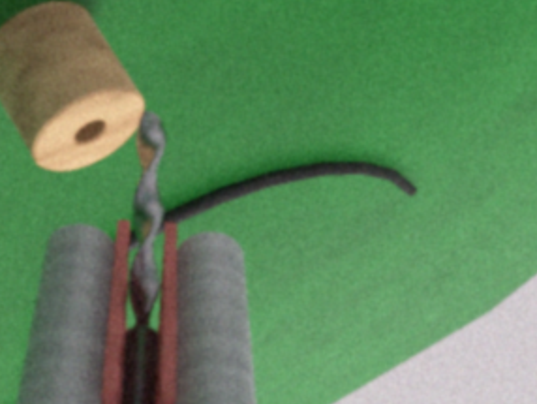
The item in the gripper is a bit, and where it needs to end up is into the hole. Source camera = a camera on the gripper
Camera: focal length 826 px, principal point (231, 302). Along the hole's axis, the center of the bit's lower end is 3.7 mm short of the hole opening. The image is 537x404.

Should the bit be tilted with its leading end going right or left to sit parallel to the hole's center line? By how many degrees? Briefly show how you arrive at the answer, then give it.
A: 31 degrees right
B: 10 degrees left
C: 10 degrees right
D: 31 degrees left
Leading end at (152, 118)
30 mm back along its center line: (142, 322)
If it were straight, that would be at (265, 294)
The difference has a component of 118.5 px left
At about 7.72 px/mm, that's 118.5 / 7.72 = 15.3 mm
Its rear end leans asin(15.3 / 30) = 31° that way, so its leading end points right
Answer: D
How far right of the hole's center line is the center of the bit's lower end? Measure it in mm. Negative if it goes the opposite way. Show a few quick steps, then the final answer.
Leading end at (152, 118), hole at (91, 132)
Gap along the axis ≈ 3.7 mm
Pushed straight in, it lands at (140, 98)
Its miss has a component of 59.8 px right
Scale that way ≈ 7.07 px/mm
Offset = 59.8 / 7.07 = 8.5 mm
Answer: 8.5
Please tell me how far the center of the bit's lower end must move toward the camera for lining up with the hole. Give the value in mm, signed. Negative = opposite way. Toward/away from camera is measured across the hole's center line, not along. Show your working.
Leading end at (152, 118), hole at (91, 132)
Gap along the axis ≈ 3.7 mm
Pushed straight in, it lands at (140, 98)
Its miss has a component of 3.2 px toward the camera
Scale that way ≈ 3.53 px/mm
Offset = 3.2 / 3.53 = 0.9 mm
Answer: -0.9
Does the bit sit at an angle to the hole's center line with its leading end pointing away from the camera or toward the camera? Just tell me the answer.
away
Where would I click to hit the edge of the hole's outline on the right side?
(105, 123)
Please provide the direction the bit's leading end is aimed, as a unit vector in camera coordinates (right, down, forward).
[0.01, -0.95, 0.33]
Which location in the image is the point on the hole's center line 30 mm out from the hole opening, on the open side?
(197, 306)
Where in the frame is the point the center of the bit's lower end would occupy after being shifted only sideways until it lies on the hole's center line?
(103, 152)
